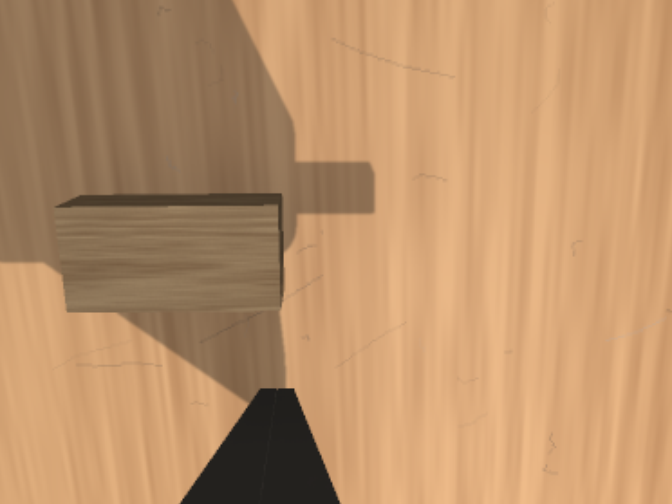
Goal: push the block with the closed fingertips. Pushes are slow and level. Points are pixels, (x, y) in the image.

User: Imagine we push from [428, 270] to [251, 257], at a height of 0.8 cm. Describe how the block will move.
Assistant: It slides along with almost no turn.
